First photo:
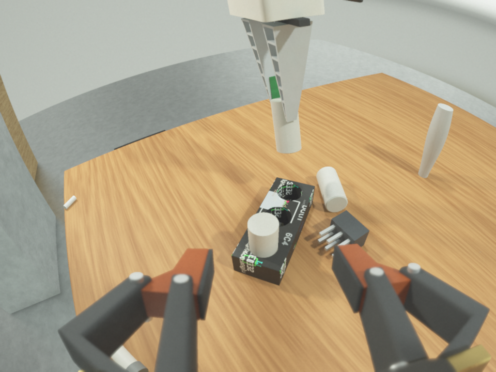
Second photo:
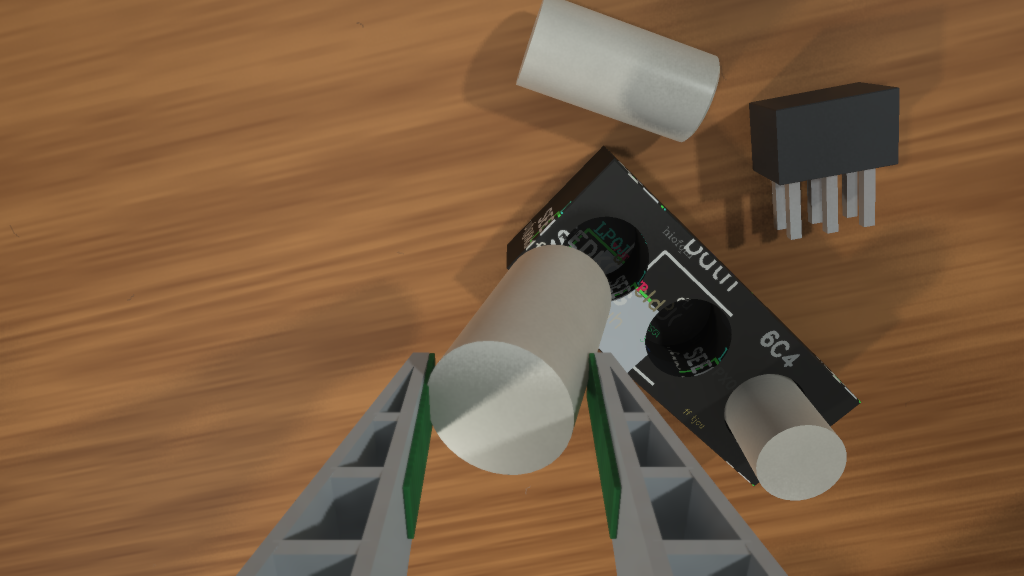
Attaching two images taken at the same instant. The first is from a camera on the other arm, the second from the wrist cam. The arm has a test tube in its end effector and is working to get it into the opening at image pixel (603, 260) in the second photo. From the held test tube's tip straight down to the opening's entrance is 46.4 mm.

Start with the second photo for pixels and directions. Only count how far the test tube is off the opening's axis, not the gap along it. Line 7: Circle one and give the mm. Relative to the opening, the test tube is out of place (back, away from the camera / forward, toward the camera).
Forward, toward the camera, 11 mm
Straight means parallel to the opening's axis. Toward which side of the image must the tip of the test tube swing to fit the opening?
Left
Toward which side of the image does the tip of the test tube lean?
Right
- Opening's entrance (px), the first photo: [289, 192]
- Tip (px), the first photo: [289, 149]
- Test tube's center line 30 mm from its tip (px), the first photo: [286, 123]
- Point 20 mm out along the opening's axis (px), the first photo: [290, 178]
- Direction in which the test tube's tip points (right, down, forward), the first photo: [0.15, 0.88, 0.45]
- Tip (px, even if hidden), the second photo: [557, 295]
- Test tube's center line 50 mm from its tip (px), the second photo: [508, 390]
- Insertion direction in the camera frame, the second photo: [0.00, -0.35, 0.94]
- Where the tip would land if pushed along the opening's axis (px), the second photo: [548, 243]
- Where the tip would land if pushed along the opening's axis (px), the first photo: [287, 181]
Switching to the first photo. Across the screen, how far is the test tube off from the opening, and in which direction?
3 mm to the left
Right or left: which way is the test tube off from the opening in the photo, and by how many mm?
Left, 3 mm
